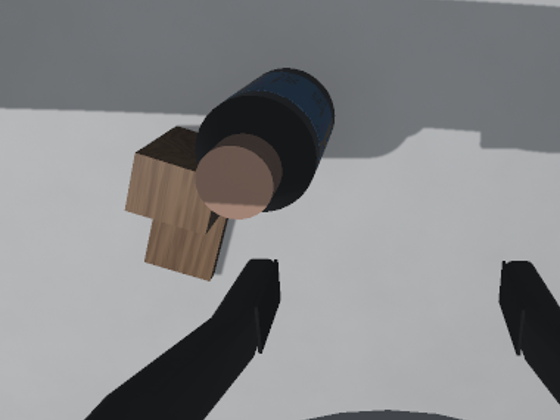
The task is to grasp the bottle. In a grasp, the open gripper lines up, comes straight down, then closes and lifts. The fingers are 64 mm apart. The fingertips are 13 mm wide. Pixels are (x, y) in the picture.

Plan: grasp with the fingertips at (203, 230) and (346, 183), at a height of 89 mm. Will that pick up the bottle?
No
